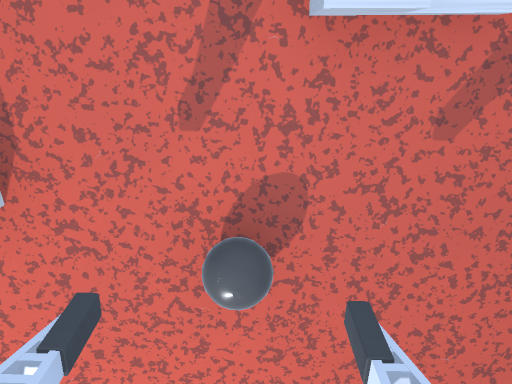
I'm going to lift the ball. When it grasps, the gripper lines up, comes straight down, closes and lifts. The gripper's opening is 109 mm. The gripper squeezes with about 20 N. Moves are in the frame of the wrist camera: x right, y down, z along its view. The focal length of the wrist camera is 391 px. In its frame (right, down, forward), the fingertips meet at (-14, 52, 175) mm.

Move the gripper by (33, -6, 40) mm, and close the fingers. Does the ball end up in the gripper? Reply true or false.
true

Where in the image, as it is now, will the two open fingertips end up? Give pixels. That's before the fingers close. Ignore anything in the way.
(190, 273) and (388, 279)

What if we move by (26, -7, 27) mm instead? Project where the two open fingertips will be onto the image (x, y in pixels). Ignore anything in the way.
(172, 276) and (383, 283)

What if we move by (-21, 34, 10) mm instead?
(63, 371) and (295, 378)

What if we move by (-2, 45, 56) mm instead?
(136, 353) and (320, 359)

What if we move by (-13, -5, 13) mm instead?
(83, 286) and (310, 293)
